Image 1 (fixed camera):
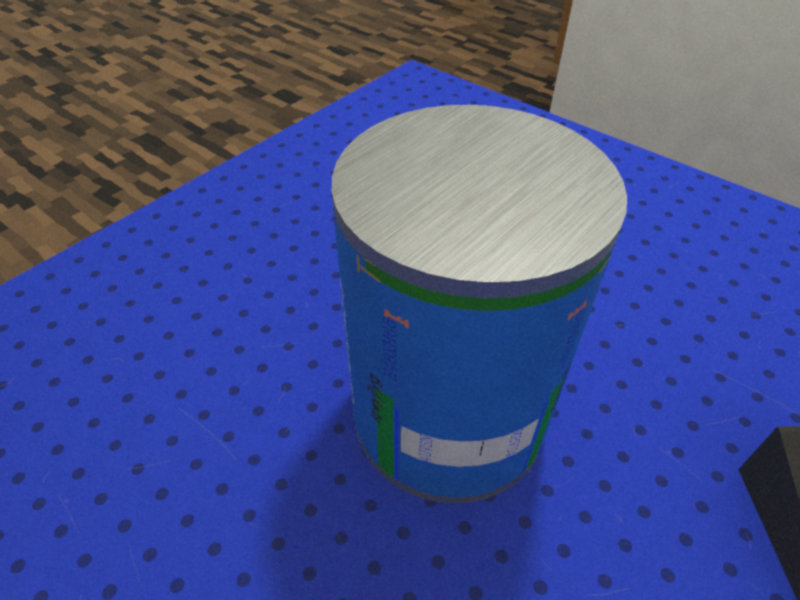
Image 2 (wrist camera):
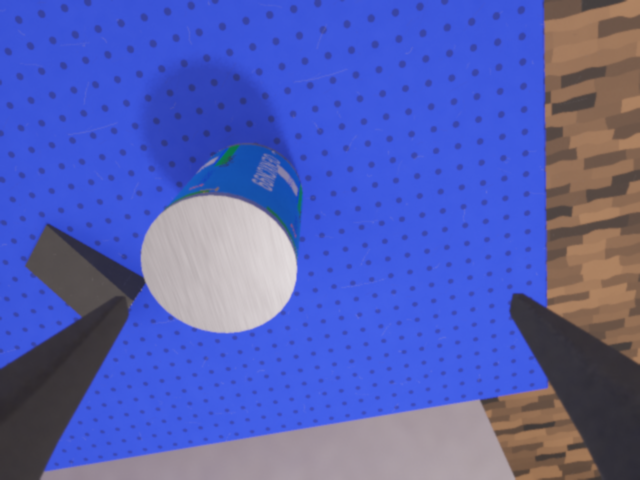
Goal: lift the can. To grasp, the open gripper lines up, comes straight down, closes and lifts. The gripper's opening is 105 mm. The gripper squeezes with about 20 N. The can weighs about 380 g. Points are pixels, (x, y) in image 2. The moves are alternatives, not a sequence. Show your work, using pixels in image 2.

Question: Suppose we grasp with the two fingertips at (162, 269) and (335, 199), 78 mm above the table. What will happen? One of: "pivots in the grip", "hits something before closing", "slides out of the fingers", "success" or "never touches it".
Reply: Way in: clear.
The fingers overlap it by 32 mm from their tips.
Width at the pads: 73 mm
Once gripped, the pads press on it head-on.
Weight: about 380 g
Center of mass: (237, 225), 2 mm horizontally from the middle of where it's gripped
The pads can hold that.
Answer: success

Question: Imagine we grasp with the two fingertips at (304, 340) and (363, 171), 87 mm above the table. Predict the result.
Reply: Way in: clear.
Between the pads: nothing. They close 14 mm to the side of it.
Answer: The fingers miss it, and close on air.

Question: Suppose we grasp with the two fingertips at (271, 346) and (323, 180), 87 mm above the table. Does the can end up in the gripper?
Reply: Way in: clear.
The fingers overlap it by 23 mm from their tips.
They only catch its edge, so the first finger pushes it aside.
Answer: No.

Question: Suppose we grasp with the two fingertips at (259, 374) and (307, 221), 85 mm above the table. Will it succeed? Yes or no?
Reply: Way in: clear.
The fingers overlap it by 25 mm from their tips.
They only catch its edge, so the first finger pushes it aside.
Answer: No

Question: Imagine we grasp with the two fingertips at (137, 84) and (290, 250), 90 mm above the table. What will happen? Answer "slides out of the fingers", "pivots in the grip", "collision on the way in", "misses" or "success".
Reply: Way in: a finger hits the can at (295, 267).
Answer: collision on the way in

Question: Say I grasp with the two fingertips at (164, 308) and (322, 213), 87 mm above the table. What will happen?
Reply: Way in: clear.
The fingers overlap it by 23 mm from their tips.
Width at the pads: 72 mm
Once gripped, the pads press on it about 5° from head-on.
Weight: about 380 g
Center of mass: (237, 225), 10 mm horizontally from the middle of where it's gripped
The pads can hold that.
Answer: It's held firmly, and lifts cleanly.

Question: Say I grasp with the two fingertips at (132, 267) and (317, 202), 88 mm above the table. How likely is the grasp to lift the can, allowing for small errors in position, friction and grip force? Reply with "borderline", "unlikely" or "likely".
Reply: Way in: clear.
The fingers overlap it by 22 mm from their tips.
Width at the pads: 73 mm
Once gripped, the pads press on it about 5° from head-on.
Weight: about 380 g
Center of mass: (237, 225), 8 mm horizontally from the middle of where it's gripped
The pads can hold that.
Answer: likely

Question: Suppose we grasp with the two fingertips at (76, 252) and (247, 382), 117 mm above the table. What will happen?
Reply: Way in: clear.
Between the pads: nothing. They close 7 mm short of it.
Answer: The fingers miss it, and close on air.
